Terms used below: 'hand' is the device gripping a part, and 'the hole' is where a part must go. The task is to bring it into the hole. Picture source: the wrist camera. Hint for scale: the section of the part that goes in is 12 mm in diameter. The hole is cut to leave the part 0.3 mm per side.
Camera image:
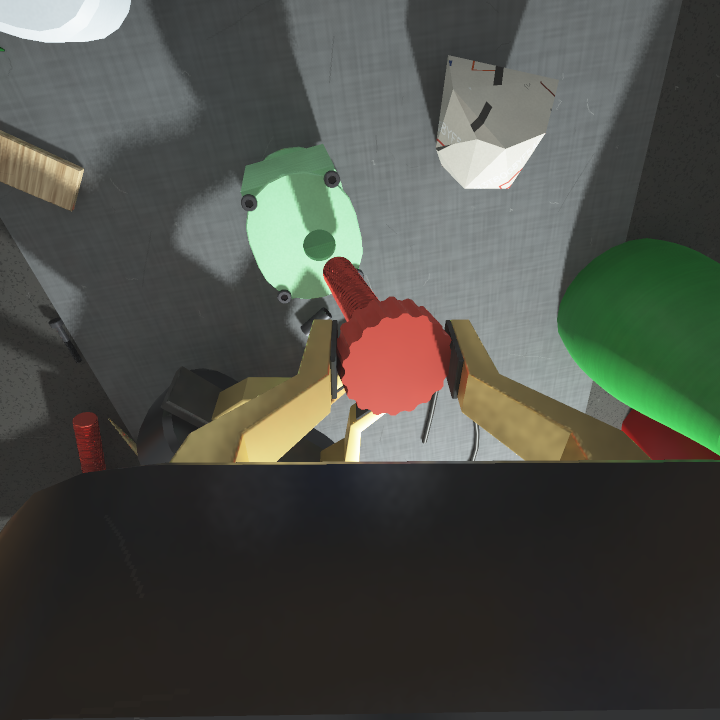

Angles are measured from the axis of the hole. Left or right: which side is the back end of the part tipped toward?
Right
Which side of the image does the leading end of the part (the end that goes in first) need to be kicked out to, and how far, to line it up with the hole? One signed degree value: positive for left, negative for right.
-6°
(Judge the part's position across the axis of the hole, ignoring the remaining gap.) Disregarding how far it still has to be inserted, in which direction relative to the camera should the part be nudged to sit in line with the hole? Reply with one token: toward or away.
toward
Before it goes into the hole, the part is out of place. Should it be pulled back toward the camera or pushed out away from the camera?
Pulled back
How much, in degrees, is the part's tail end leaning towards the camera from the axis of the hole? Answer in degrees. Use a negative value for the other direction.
4
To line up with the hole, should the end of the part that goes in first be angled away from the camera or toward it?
toward
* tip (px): (337, 271)
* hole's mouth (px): (319, 245)
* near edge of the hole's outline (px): (315, 230)
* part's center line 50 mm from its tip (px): (374, 328)
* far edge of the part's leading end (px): (341, 285)
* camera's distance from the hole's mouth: 17.9 cm
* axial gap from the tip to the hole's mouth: 9.1 mm
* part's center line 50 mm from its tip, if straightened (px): (358, 343)
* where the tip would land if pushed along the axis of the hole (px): (334, 261)
